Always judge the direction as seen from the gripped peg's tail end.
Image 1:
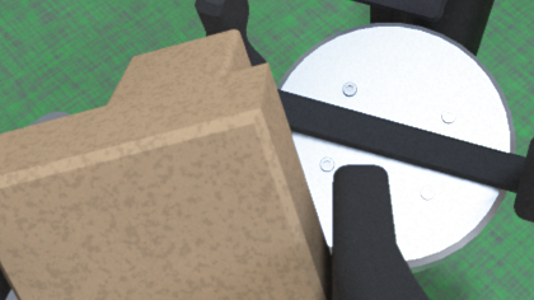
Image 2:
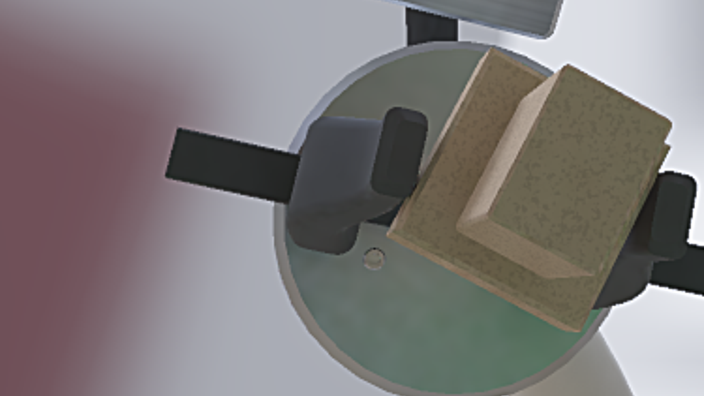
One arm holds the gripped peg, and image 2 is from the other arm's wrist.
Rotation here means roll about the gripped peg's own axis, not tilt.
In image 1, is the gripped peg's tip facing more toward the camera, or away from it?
Away
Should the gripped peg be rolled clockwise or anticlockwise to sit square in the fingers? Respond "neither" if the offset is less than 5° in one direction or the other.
Clockwise
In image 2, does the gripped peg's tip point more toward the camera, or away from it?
Toward
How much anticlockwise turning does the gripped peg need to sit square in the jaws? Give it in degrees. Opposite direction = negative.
-16
